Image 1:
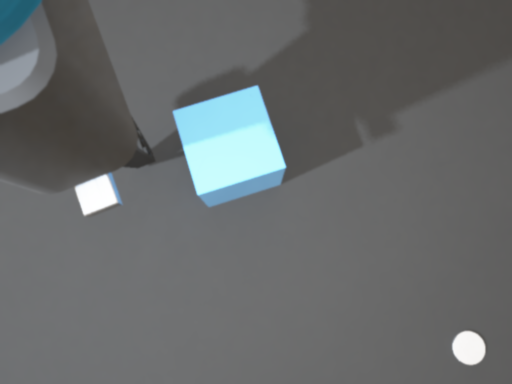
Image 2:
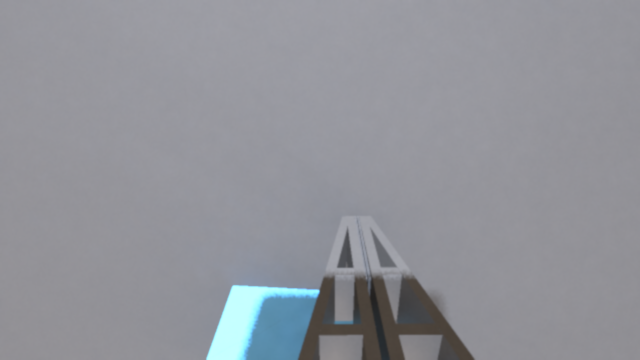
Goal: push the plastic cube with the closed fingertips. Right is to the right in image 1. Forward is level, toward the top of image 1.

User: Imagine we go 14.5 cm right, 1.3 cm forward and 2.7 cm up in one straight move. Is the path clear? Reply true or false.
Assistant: false
